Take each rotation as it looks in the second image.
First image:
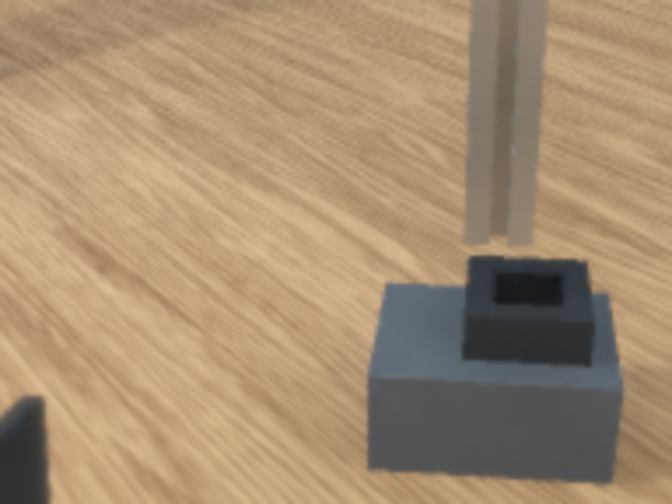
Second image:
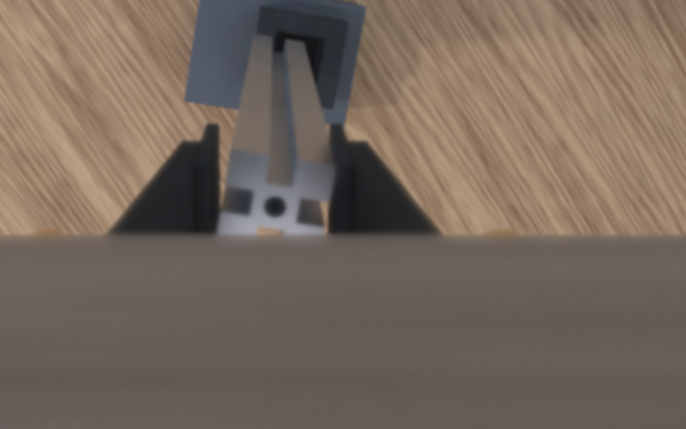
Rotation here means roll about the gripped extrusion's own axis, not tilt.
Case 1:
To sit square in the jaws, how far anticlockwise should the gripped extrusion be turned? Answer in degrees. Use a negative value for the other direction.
9
